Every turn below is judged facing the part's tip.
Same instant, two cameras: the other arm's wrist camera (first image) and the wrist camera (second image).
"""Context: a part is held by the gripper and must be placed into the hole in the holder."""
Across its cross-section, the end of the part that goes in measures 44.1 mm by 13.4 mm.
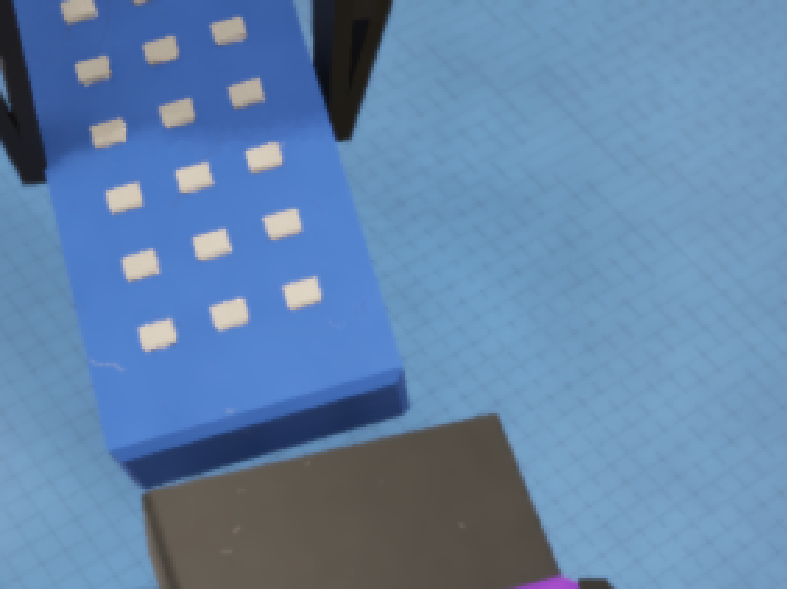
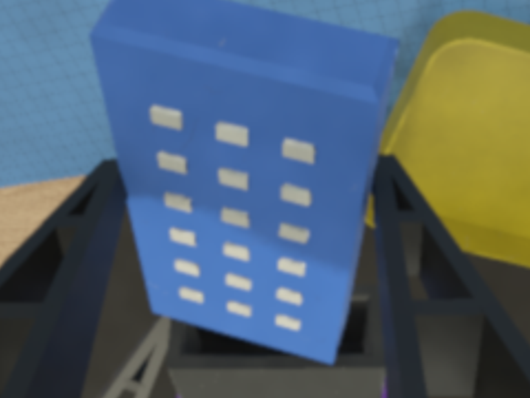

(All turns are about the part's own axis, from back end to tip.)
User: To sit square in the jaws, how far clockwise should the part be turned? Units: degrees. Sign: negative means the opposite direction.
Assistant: +15.9
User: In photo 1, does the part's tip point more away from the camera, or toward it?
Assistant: Toward
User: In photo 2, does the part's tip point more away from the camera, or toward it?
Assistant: Away
